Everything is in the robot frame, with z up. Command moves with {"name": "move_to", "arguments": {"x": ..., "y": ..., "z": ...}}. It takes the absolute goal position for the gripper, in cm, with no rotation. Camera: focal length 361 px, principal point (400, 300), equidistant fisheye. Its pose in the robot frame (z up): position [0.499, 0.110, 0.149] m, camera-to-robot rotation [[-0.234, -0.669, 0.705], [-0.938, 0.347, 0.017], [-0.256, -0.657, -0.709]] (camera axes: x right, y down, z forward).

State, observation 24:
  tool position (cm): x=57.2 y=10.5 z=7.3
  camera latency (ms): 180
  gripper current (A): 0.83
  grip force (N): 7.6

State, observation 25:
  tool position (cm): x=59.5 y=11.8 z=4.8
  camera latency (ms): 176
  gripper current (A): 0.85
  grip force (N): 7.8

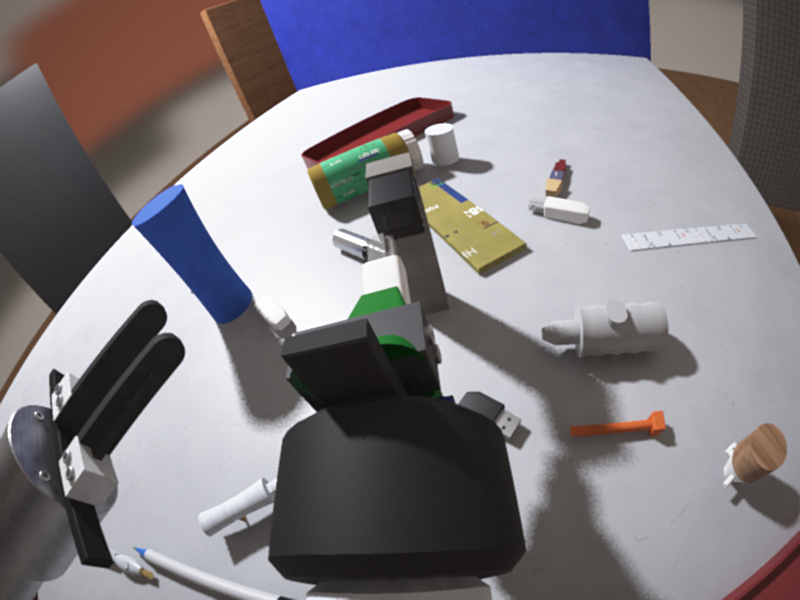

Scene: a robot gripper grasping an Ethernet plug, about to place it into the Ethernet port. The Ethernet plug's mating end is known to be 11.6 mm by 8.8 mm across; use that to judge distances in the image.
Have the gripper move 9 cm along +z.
{"name": "move_to", "arguments": {"x": 59.5, "y": 11.8, "z": 13.8}}
